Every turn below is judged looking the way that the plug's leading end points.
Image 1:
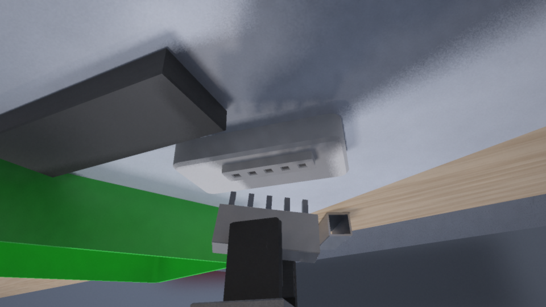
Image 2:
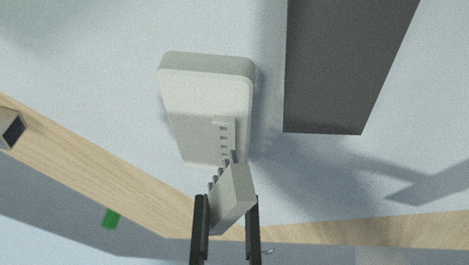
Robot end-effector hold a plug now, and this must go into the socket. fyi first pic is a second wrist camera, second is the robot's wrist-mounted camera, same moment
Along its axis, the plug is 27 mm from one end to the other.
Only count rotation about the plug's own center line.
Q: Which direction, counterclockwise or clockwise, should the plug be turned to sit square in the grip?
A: Counterclockwise
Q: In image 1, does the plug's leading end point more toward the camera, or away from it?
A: Away
